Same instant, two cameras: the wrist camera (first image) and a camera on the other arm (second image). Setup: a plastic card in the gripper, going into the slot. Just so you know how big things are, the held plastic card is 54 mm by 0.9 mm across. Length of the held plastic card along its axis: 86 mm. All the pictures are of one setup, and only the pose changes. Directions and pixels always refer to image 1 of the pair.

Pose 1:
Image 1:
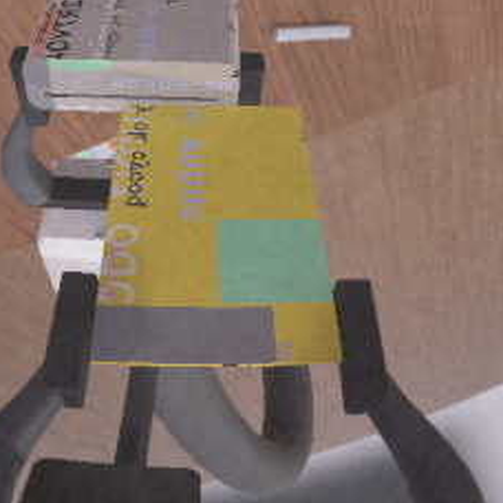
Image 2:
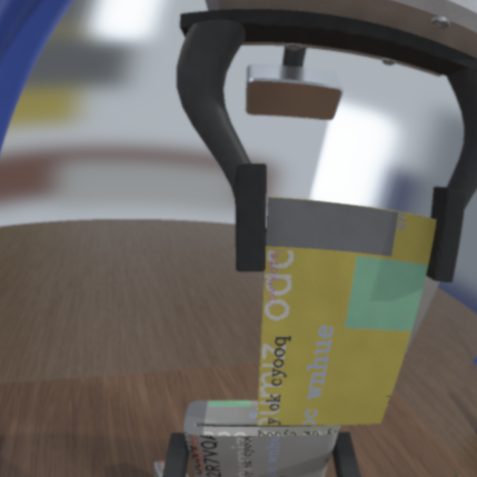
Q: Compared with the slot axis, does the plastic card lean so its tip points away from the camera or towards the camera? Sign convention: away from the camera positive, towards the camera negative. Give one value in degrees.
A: 3
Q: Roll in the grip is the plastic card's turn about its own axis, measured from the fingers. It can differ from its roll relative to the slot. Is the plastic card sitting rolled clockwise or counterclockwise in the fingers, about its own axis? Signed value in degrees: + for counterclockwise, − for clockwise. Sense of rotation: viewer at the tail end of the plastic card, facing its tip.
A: 0
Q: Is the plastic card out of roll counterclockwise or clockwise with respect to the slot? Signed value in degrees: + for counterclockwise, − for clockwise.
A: 0

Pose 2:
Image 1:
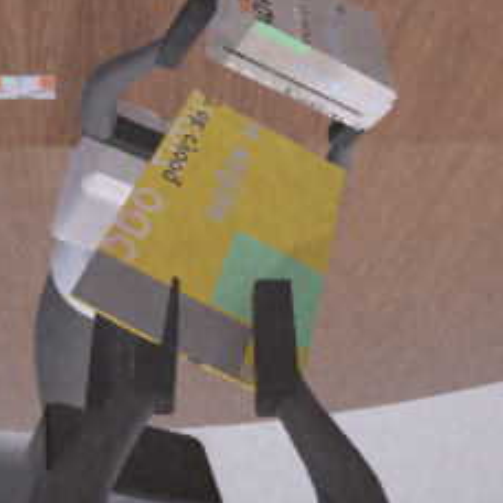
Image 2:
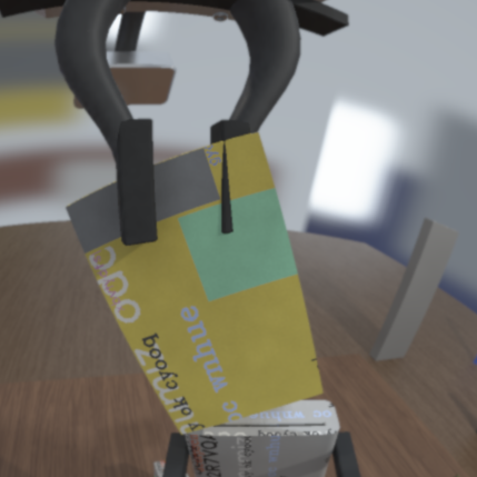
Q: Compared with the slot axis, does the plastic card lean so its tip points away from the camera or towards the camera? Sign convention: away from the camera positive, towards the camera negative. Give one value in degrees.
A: 11
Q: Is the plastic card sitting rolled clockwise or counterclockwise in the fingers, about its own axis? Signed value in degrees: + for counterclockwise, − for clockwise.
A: -21
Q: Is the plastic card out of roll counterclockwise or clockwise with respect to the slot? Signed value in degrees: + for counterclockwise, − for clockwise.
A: 7
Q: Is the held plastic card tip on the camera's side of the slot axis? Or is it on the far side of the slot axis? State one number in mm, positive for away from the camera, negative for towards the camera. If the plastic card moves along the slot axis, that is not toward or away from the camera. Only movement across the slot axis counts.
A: 5.2
